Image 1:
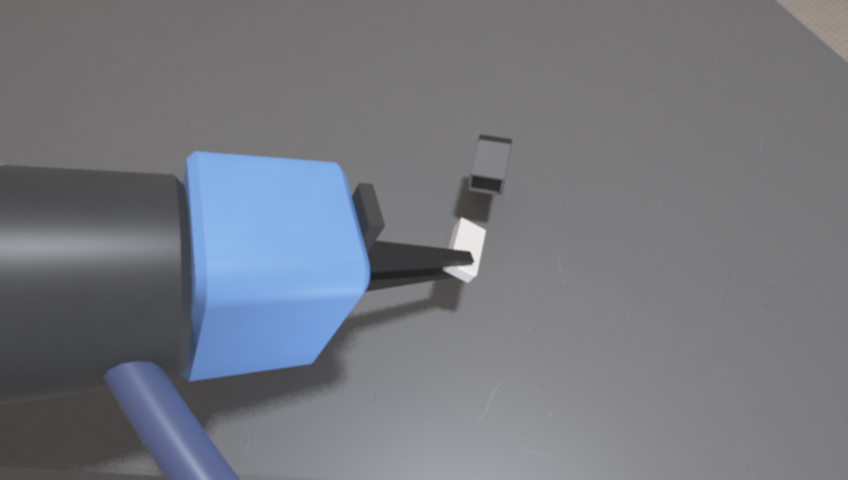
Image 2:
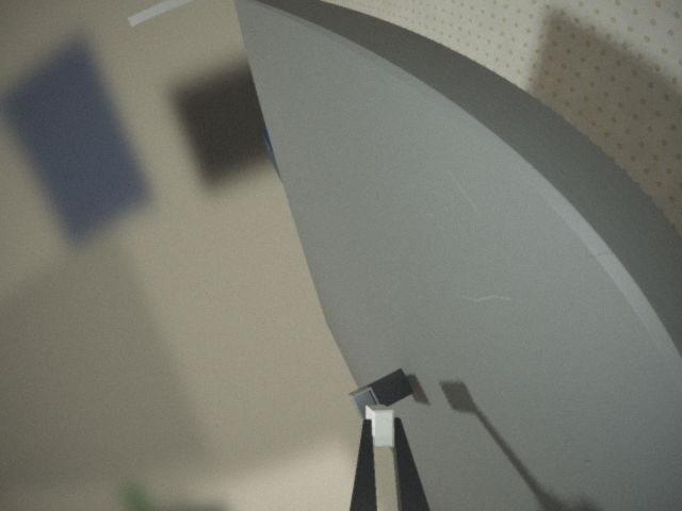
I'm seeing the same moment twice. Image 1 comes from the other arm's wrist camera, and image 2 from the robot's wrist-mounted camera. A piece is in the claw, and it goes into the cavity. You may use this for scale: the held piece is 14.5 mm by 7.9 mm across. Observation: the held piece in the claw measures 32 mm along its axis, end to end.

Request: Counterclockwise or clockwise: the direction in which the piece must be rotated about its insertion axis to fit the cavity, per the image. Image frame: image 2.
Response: counterclockwise

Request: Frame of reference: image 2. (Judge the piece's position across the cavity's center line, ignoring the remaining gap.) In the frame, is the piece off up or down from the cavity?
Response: down

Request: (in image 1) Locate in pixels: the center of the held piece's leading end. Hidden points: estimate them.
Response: [470, 227]

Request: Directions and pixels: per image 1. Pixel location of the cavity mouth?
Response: [486, 184]

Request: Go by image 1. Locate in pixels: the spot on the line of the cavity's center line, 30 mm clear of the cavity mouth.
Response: [478, 220]

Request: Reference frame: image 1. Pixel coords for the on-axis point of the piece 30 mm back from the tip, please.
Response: [460, 270]

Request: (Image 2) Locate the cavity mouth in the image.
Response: [368, 406]

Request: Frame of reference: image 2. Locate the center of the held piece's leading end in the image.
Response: [374, 419]

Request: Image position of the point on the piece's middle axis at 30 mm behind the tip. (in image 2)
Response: [382, 428]

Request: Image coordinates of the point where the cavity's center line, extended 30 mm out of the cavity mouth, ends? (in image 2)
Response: [373, 410]

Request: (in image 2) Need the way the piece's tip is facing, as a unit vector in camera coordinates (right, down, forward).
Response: [0.00, 0.40, 0.92]

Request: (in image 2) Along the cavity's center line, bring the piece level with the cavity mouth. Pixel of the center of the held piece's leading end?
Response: [367, 412]

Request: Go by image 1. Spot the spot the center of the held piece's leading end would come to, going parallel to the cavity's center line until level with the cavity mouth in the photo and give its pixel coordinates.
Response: [481, 181]
